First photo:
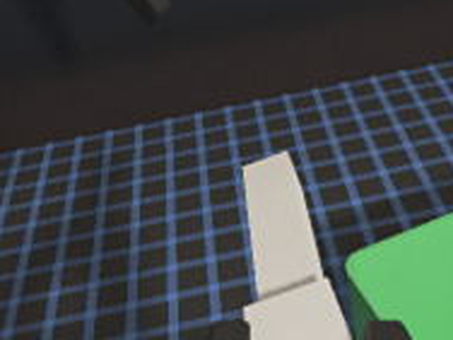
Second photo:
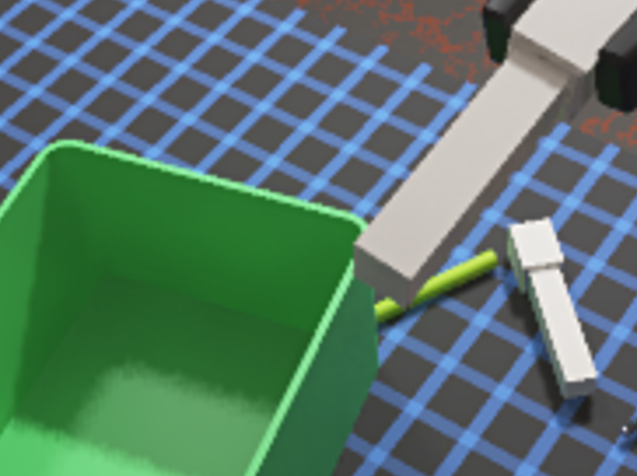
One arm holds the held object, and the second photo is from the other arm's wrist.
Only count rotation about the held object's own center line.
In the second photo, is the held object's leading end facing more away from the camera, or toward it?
toward
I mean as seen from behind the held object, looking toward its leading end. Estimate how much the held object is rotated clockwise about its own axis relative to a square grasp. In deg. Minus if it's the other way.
-20
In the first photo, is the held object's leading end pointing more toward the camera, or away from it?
away
